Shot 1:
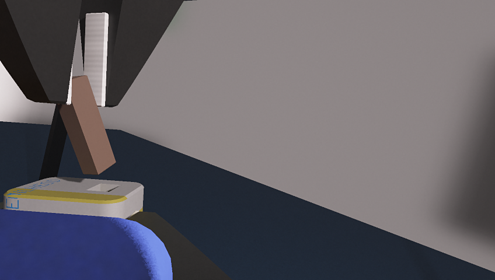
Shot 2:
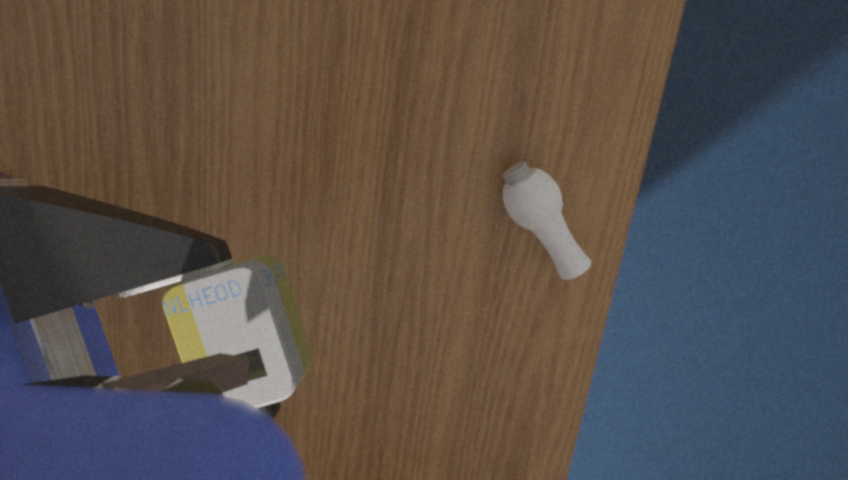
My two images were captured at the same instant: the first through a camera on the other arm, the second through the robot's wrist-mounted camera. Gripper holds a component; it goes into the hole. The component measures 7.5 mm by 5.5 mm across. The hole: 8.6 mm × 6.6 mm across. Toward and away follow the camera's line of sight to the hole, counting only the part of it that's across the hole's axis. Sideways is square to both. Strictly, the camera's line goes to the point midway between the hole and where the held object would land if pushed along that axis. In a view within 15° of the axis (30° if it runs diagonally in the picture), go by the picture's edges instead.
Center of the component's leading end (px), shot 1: [100, 168]
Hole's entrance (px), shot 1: [104, 187]
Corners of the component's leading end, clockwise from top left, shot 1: [83, 174], [101, 162], [116, 162], [98, 175]
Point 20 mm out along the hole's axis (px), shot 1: [107, 120]
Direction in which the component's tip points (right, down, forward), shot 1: [0.14, 0.92, 0.37]
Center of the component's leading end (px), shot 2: [234, 368]
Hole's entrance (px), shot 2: [244, 367]
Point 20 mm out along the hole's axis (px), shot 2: [205, 405]
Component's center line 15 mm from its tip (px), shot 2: [177, 385]
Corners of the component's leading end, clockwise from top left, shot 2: [221, 352], [249, 357], [248, 383], [220, 378]
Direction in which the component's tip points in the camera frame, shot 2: [0.37, 0.02, 0.93]
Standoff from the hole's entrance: 0.6 cm
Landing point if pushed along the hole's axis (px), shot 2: [244, 359]
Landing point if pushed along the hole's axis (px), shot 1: [99, 186]
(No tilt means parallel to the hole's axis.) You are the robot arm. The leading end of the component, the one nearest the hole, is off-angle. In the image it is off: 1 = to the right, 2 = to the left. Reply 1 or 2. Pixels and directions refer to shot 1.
1
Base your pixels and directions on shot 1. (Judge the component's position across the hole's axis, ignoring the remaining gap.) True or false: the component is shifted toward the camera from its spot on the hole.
False
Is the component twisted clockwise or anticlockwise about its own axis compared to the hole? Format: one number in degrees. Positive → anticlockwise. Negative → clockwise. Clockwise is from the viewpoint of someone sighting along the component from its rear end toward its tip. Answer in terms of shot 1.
-18
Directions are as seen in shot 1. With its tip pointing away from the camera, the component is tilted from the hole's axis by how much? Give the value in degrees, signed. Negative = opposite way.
12
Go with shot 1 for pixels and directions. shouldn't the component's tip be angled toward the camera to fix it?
yes
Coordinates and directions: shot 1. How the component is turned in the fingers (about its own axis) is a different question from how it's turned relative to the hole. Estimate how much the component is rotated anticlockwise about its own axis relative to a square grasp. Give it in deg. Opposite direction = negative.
0
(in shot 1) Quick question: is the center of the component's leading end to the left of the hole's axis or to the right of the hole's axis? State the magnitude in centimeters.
Left, 0.1 cm
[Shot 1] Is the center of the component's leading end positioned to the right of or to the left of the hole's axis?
Left
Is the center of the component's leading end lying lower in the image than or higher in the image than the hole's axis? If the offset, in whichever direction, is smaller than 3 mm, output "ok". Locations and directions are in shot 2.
ok
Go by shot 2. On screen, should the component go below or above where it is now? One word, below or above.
below
